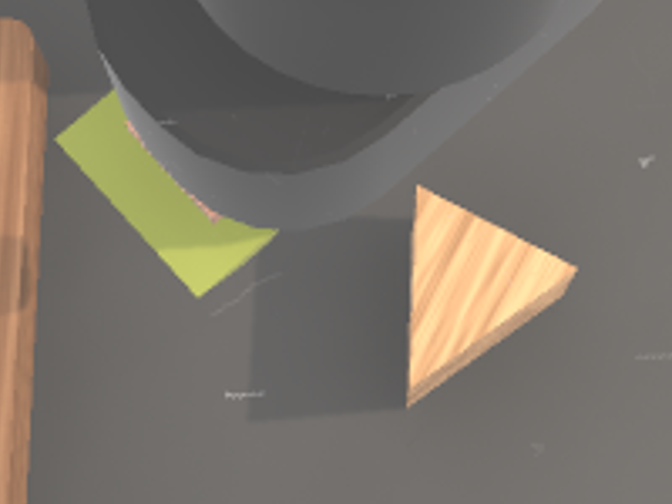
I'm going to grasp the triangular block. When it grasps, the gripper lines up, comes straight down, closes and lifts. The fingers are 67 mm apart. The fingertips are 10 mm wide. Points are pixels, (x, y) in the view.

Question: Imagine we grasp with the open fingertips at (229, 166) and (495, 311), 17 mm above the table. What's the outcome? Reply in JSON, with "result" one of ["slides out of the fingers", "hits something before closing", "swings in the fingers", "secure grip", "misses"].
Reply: {"result": "hits something before closing"}
